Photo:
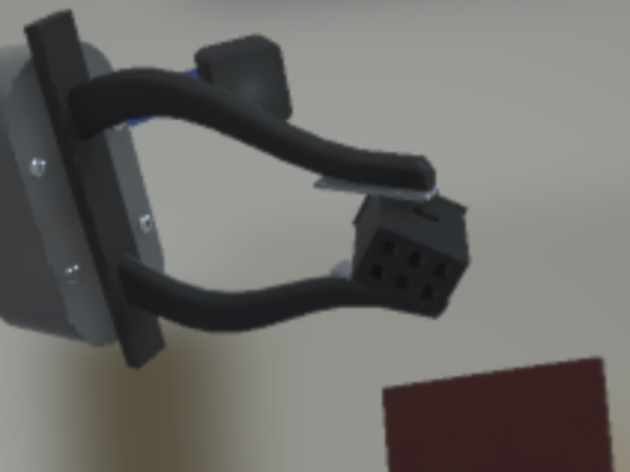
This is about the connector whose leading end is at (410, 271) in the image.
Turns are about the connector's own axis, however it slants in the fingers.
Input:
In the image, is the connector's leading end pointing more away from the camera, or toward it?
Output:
toward

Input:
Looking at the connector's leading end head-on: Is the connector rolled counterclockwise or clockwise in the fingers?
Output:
clockwise

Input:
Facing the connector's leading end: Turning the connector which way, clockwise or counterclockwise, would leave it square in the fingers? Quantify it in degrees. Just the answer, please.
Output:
32° counterclockwise

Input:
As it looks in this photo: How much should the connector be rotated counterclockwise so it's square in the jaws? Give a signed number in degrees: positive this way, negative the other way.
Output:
32

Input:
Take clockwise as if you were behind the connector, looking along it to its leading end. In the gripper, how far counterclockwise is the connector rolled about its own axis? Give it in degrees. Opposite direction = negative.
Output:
32
